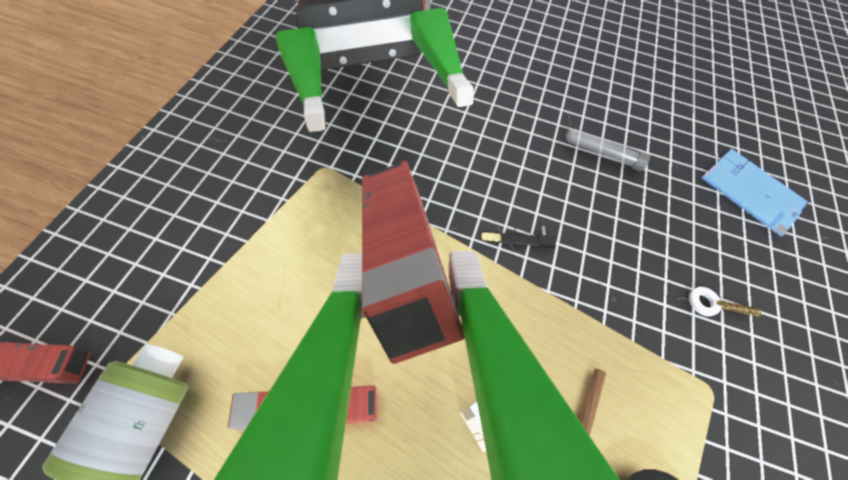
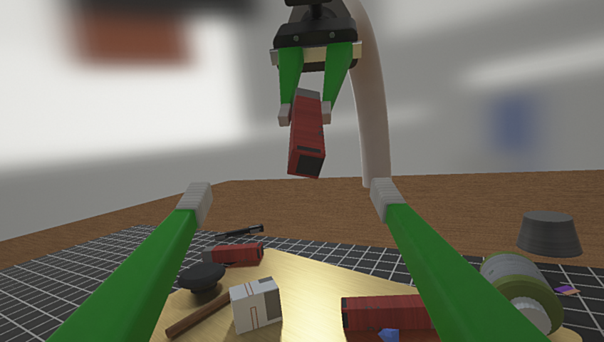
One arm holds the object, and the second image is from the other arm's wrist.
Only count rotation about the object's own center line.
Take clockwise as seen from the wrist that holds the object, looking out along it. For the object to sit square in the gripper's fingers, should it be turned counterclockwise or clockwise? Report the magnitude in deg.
19 degrees clockwise

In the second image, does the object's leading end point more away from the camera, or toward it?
toward
